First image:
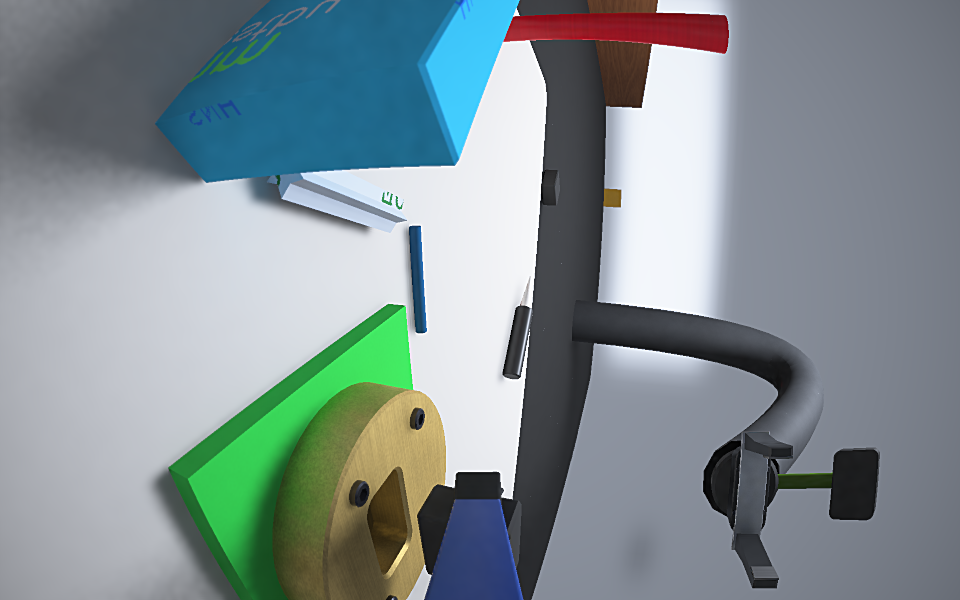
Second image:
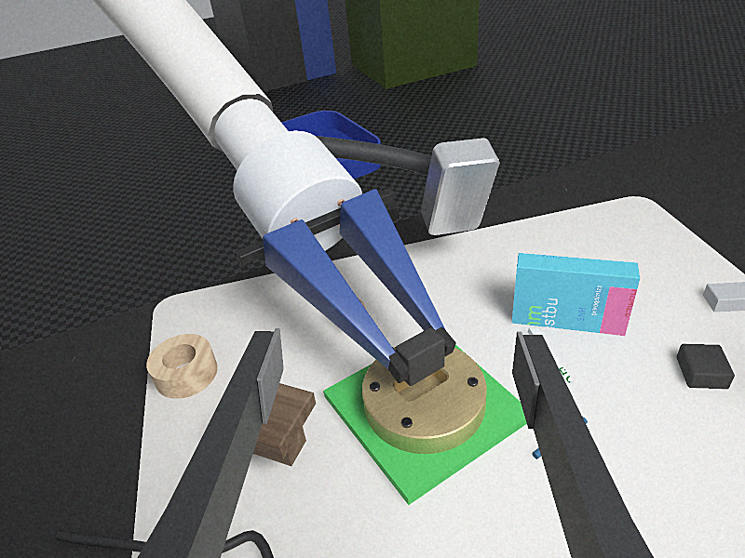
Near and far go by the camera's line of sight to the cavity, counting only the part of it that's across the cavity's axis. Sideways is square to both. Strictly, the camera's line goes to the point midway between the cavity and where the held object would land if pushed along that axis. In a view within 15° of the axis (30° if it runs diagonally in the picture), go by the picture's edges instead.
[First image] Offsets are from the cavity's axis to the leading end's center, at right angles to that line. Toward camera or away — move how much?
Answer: 1 mm toward the camera.

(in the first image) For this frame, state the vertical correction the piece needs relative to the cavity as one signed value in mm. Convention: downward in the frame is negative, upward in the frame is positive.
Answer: -2 mm
